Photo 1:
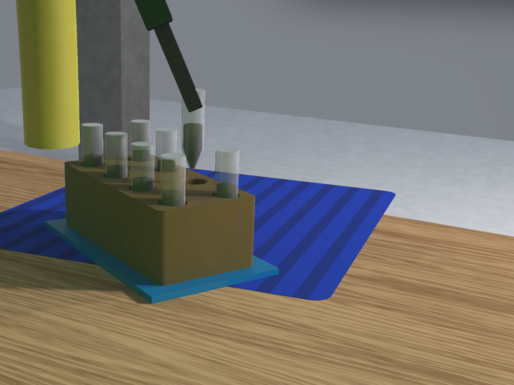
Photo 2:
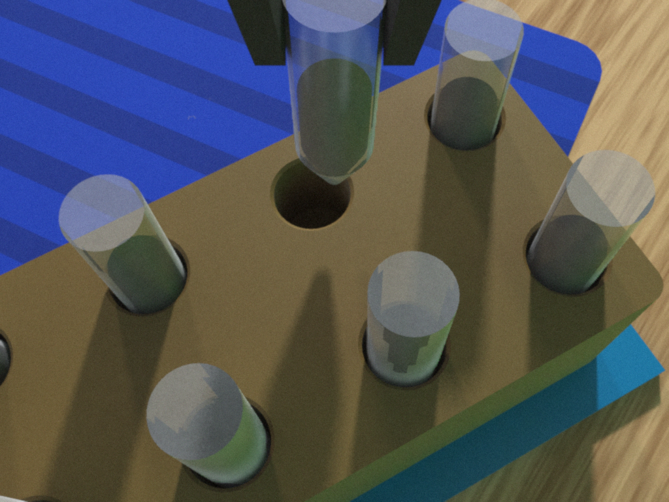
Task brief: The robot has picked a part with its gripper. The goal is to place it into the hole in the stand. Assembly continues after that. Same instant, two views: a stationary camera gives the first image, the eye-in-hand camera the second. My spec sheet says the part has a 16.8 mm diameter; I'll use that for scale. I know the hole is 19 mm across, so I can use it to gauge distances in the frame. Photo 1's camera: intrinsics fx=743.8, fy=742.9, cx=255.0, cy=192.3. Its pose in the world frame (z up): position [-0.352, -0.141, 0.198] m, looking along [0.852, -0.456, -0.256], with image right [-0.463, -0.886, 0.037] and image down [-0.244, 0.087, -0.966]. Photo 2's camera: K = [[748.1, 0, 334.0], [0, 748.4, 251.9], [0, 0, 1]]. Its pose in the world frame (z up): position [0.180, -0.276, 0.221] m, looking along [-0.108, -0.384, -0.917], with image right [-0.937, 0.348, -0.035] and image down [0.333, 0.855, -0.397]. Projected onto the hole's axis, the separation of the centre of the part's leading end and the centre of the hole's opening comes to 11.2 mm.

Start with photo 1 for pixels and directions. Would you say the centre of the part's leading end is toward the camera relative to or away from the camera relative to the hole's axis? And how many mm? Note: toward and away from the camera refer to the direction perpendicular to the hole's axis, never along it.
6.0 mm toward
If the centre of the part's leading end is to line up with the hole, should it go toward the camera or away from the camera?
Away
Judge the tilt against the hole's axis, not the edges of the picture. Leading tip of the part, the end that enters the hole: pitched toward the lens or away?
Away
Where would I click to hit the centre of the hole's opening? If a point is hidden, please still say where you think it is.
(194, 181)
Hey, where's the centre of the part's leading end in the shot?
(192, 168)
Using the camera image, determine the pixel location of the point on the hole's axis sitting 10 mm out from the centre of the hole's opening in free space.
(194, 168)
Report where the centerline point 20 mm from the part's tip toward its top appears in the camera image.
(192, 143)
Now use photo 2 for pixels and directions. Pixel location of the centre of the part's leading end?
(334, 176)
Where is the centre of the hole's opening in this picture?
(311, 192)
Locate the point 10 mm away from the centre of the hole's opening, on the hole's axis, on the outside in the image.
(309, 172)
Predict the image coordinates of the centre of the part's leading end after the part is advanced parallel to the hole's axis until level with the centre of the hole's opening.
(336, 199)
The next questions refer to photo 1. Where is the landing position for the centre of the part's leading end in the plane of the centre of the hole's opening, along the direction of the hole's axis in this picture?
(192, 183)
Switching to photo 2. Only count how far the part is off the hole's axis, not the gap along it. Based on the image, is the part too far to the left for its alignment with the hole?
No
